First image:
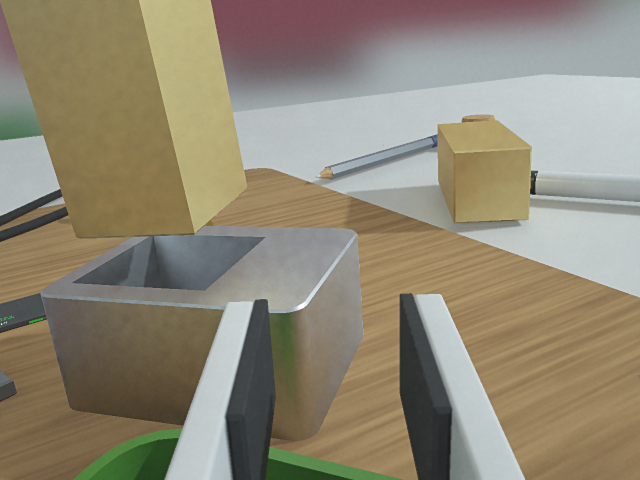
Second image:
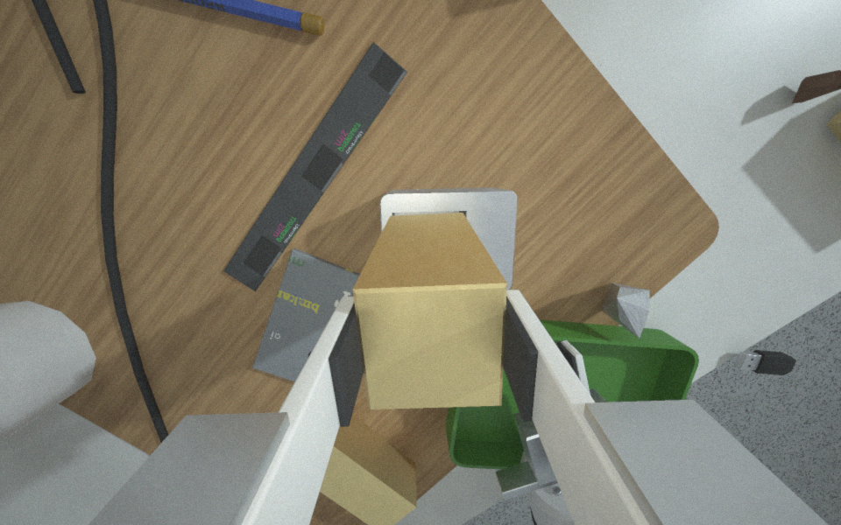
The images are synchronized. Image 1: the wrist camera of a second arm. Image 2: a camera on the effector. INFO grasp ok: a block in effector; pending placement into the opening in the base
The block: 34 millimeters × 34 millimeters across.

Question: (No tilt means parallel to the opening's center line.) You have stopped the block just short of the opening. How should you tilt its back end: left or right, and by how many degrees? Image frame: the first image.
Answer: Right, 4.3°

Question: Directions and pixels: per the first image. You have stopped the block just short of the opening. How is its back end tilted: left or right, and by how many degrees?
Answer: Left, 4.3°

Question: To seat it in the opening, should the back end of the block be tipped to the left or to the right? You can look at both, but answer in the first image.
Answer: right

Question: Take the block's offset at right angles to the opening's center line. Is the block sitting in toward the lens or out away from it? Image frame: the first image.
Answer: out

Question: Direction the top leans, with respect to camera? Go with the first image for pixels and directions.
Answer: Toward the camera.
